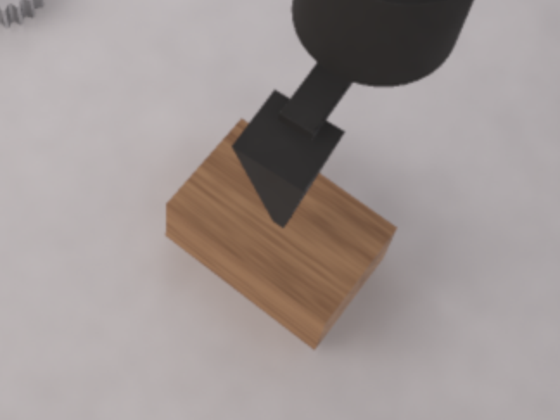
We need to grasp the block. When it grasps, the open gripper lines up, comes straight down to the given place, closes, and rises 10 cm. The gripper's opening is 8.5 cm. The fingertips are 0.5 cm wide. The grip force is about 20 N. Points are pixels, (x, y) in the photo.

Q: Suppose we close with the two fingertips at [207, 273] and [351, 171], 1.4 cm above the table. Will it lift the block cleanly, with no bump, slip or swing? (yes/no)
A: yes
